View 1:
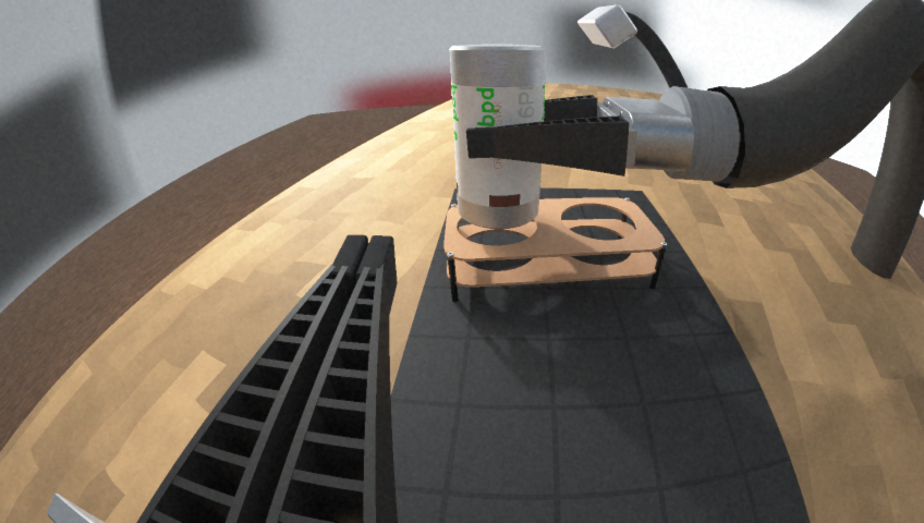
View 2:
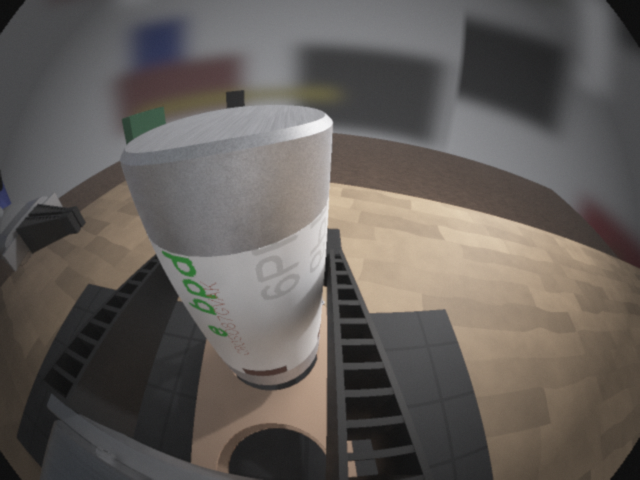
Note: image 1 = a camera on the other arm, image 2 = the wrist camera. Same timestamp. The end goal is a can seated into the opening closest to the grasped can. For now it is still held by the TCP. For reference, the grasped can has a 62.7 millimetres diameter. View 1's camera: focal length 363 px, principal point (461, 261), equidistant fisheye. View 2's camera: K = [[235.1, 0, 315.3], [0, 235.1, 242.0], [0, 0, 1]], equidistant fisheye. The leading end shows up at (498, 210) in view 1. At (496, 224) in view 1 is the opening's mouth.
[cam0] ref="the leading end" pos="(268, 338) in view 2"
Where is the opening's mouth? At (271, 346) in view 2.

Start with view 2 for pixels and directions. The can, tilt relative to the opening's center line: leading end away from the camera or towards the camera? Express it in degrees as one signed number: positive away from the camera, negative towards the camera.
1
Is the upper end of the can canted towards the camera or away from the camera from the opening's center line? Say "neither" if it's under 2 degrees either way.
neither
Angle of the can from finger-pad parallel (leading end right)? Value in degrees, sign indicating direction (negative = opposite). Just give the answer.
1
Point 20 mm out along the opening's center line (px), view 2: (267, 331)
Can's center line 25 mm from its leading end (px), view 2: (262, 318)
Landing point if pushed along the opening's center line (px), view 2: (271, 347)
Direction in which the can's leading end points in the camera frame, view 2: [-0.02, 0.77, 0.63]
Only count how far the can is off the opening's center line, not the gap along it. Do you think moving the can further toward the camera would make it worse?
Yes
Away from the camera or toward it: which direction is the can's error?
Toward the camera.
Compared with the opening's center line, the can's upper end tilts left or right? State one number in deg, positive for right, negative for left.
-1
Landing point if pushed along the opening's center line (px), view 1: (498, 224)
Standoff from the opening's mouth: 12.5 mm
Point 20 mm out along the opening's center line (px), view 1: (496, 201)
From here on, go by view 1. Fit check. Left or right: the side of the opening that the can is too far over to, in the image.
Right
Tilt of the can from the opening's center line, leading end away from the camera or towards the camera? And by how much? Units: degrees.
1 degree away
